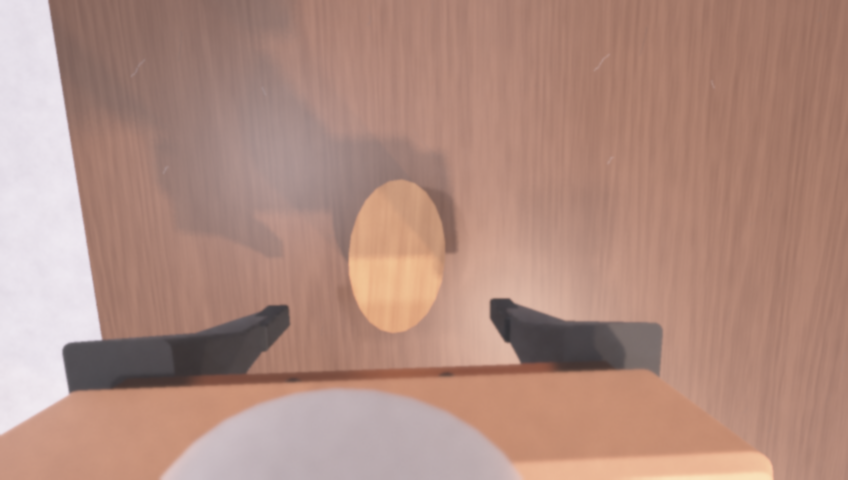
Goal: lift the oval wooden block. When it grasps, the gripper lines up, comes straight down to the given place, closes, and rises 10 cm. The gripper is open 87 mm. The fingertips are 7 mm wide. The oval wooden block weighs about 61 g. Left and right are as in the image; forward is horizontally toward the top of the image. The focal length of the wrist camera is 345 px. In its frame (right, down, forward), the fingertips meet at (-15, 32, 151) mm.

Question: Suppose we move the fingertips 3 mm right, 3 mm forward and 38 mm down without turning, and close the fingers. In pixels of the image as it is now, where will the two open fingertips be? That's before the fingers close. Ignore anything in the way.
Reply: (319, 285) and (479, 281)

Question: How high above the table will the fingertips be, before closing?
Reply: 13 mm

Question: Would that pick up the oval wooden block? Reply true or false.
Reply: true

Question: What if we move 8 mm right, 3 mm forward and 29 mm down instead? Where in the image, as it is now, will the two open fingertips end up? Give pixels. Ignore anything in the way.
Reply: (324, 289) and (491, 284)

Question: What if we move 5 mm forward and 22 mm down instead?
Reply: (304, 289) and (479, 284)

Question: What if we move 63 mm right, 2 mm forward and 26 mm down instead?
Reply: (431, 292) and (597, 287)
